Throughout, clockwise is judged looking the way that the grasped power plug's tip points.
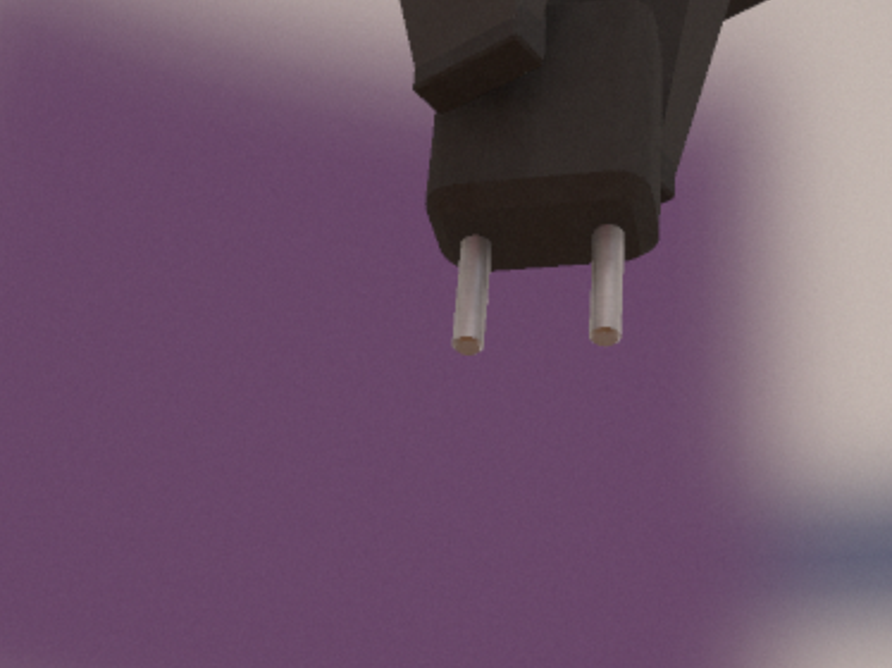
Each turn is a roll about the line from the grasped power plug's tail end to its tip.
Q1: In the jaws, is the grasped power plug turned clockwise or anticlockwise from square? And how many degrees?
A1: Anticlockwise, 25°
